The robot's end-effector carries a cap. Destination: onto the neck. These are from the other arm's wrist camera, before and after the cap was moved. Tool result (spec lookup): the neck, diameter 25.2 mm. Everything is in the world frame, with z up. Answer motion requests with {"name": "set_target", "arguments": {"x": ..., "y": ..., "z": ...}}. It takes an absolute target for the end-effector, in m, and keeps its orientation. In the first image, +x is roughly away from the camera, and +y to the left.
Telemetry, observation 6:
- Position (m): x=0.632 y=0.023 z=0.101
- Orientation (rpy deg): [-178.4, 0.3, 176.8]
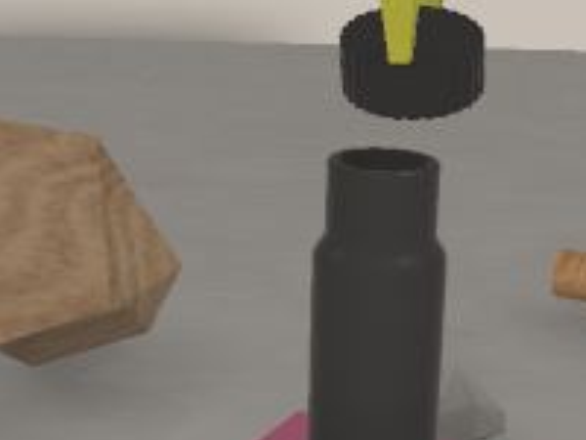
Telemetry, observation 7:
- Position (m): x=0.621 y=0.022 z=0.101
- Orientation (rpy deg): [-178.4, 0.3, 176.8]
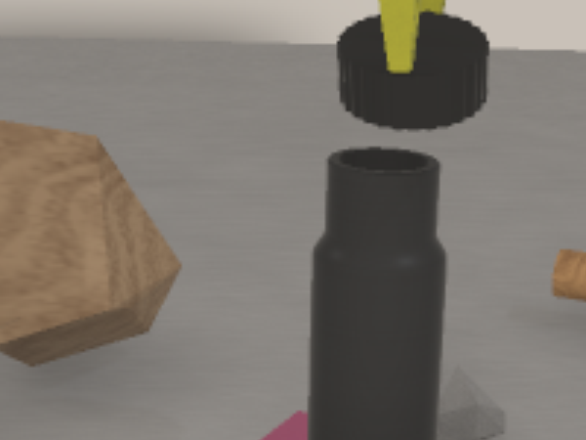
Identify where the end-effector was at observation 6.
x=0.632 y=0.023 z=0.101

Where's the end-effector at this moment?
x=0.621 y=0.022 z=0.101
